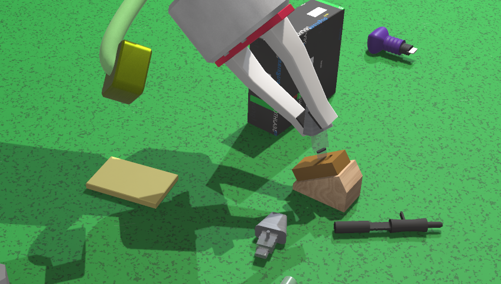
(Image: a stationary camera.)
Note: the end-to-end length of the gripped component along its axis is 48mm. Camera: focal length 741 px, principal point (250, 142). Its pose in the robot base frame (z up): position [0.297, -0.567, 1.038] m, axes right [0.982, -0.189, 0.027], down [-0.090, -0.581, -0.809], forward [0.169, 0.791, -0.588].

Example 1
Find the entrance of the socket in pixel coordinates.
(328, 157)
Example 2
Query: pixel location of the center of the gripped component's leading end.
(322, 157)
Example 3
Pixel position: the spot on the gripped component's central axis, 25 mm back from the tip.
(318, 129)
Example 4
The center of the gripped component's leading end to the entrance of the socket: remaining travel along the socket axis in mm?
1.3 mm
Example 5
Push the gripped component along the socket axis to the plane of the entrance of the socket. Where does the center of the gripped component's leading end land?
(323, 158)
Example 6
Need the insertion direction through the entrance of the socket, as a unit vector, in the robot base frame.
[0.39, -0.40, -0.83]
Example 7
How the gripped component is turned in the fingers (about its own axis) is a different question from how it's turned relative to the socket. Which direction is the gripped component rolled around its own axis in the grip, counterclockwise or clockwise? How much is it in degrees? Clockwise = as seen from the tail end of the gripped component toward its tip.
Can't tell exactly from this view: somewhere between 20 degrees clockwise and 21 degrees counterclockwise. A closer look or another angle would help.
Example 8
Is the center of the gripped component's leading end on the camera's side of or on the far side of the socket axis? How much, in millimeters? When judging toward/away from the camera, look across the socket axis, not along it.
Hard to tell from this view: probably between 3.0 mm to the camera's side and 9.0 mm to the far side. A closer look or another angle would help.
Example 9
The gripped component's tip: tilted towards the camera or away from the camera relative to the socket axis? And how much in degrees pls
Away, 7 degrees
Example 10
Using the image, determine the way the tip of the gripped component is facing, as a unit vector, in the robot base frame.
[0.16, -0.27, -0.95]
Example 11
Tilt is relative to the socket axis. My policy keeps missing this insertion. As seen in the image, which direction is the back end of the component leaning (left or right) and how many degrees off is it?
Right, 15 degrees
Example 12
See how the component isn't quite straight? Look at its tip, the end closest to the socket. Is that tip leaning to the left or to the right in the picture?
Left
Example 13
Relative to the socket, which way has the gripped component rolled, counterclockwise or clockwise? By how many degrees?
Can't tell exactly from this view: somewhere between 41 degrees clockwise and 0 degrees. A closer look or another angle would help.
